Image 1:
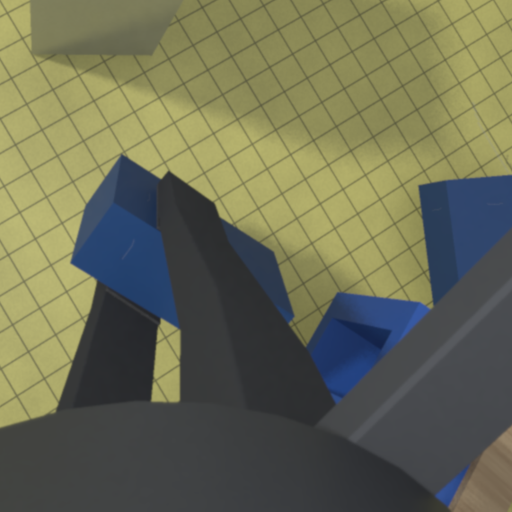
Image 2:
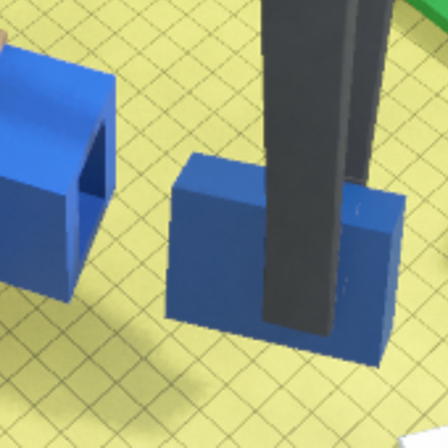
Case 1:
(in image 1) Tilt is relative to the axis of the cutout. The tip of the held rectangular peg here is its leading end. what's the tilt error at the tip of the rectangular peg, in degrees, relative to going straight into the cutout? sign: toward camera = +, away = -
-6°
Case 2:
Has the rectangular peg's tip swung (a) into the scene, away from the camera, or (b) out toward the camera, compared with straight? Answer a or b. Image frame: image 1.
a
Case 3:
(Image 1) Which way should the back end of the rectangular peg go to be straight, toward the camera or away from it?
Away from the camera, by 6°.
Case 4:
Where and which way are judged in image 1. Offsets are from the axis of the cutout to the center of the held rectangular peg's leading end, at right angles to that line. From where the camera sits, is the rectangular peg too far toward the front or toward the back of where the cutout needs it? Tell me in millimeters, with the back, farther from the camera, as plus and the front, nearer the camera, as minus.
+7 mm
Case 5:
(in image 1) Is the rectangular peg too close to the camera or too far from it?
Too far
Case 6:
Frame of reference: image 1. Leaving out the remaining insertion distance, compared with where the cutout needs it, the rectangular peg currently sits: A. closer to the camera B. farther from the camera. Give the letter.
B
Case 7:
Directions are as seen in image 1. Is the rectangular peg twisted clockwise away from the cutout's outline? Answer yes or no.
Yes
